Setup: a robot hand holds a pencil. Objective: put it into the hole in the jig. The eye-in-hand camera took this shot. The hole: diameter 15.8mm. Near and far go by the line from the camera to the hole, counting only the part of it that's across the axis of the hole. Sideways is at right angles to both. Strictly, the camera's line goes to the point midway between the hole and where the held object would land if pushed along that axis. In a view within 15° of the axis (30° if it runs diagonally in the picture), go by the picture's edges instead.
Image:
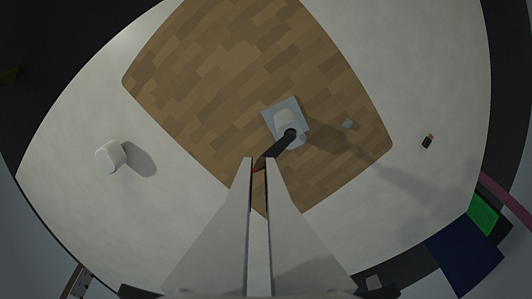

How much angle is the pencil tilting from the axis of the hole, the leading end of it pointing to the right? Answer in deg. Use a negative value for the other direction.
+22.5
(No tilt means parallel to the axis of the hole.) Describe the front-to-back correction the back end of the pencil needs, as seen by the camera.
Leaning away from the camera
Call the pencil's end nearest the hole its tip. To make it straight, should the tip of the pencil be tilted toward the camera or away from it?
The tip should be tilted 13.5° toward the camera.
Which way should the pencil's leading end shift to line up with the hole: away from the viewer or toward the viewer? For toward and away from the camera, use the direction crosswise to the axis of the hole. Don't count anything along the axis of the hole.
Away
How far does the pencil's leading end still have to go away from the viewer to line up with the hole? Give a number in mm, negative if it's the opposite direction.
+4.7
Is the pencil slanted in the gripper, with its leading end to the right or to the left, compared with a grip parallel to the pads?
Right
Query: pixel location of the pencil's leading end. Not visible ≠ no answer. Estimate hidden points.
(291, 135)
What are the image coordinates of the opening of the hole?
(290, 134)
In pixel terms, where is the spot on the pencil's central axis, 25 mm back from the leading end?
(283, 143)
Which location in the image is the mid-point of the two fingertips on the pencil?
(258, 166)
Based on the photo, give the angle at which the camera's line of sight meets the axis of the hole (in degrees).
22.7°
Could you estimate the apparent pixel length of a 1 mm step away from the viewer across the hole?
0.8
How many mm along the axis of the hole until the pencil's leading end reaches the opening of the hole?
Can't tell exactly at this size: about 0 to 22 mm. A closer look would settle it.
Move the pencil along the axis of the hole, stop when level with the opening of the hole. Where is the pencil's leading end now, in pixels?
(289, 130)
